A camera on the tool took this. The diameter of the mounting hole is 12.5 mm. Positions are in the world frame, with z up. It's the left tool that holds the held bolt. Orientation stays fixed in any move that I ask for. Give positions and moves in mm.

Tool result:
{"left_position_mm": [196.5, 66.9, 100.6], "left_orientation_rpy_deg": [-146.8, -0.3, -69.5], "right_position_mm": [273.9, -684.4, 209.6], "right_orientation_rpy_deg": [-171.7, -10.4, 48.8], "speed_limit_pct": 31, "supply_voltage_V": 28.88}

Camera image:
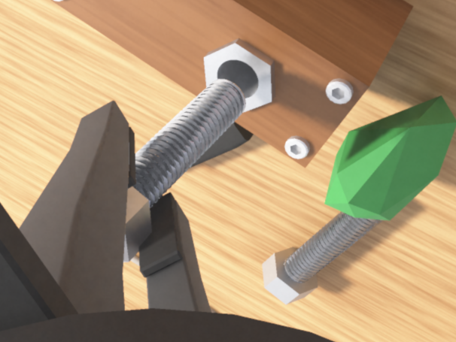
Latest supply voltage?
28.88 V
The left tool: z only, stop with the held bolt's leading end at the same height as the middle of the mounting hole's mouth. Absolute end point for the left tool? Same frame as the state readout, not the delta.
[196.5, 66.9, 90.0]
